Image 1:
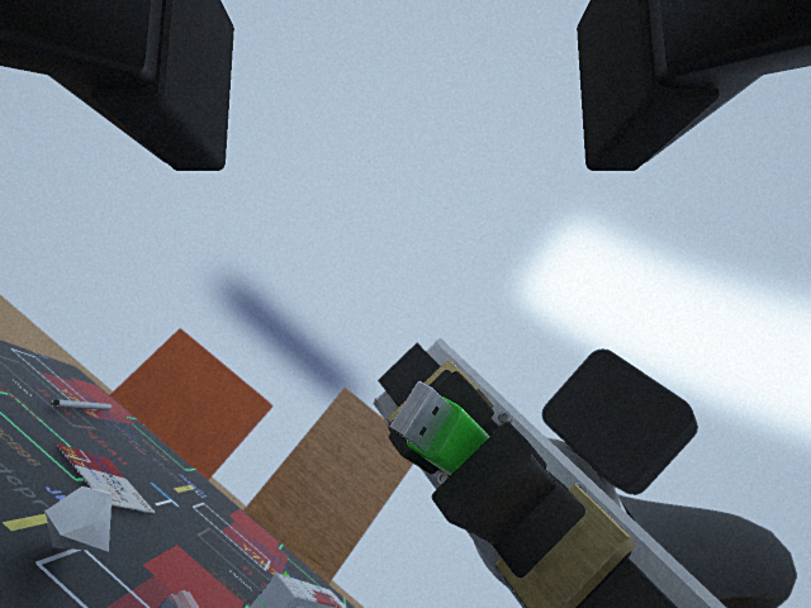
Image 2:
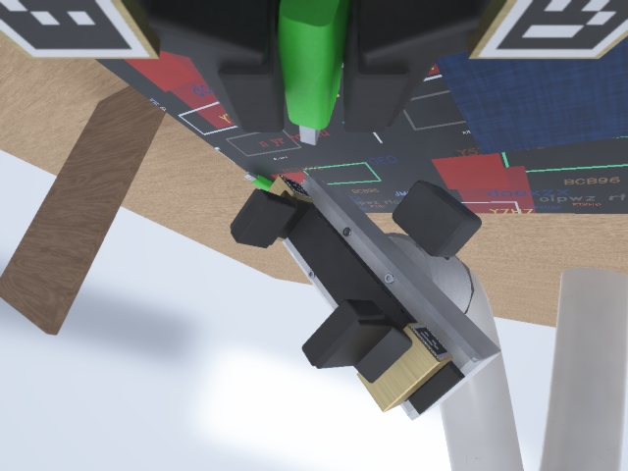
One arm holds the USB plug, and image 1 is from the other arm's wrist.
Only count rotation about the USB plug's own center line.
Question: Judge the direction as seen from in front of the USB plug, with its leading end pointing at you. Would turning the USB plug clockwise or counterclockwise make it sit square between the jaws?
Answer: Clockwise
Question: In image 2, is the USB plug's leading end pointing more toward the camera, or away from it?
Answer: Away
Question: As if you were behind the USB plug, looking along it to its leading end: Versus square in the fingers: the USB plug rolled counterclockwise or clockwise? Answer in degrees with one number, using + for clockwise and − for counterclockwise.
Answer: 16.5
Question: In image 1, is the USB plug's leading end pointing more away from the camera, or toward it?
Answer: Toward
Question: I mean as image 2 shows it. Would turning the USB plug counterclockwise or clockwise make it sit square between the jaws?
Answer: Counterclockwise
